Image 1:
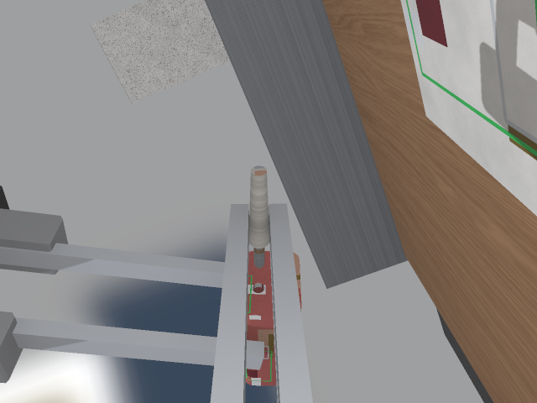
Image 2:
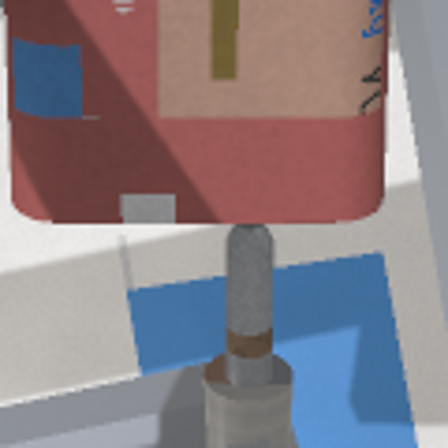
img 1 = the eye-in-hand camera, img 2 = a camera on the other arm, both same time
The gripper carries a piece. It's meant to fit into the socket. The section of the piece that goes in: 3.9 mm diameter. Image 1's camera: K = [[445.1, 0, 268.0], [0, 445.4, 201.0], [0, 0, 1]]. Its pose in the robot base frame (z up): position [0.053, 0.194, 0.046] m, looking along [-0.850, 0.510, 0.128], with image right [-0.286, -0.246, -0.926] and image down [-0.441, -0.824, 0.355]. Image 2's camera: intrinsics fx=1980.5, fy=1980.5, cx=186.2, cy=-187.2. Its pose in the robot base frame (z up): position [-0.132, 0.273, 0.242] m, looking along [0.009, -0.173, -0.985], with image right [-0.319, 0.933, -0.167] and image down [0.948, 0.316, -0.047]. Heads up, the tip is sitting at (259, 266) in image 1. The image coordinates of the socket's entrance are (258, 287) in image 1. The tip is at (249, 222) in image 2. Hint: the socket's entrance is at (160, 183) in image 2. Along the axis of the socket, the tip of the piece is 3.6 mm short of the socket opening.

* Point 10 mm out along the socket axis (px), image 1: (258, 271)
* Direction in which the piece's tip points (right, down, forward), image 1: [-0.01, 0.73, 0.69]
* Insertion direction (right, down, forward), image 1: [-0.01, 0.73, 0.69]
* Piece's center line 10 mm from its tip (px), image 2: (249, 328)
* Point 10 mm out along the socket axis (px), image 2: (160, 291)
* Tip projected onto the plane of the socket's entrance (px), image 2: (250, 182)
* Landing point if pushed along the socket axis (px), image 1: (259, 272)
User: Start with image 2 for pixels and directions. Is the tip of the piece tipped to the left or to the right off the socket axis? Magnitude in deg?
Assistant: 0°
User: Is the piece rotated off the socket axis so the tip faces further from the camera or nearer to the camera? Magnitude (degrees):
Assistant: 0°
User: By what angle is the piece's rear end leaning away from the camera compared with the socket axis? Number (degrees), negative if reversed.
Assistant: 0
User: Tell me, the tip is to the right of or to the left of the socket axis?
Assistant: Right
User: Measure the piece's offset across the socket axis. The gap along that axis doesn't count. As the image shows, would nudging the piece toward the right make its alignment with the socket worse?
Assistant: Yes
